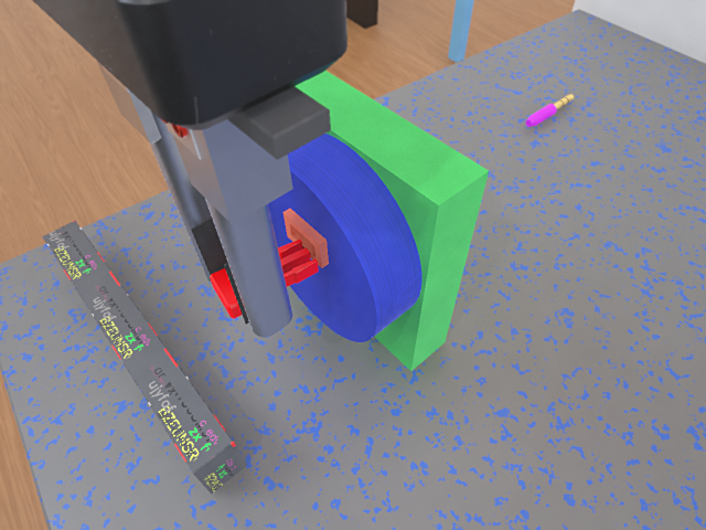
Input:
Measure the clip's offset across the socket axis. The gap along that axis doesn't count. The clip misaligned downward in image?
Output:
Yes
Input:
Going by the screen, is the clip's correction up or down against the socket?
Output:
The correction is up on the screen.
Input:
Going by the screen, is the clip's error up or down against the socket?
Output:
The error is down on the screen.
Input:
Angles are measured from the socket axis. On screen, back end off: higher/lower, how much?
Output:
Higher, 7°
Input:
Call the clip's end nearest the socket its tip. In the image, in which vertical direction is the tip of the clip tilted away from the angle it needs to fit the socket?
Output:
Down
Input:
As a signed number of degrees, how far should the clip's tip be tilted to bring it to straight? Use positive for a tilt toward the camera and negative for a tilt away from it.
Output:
-4°
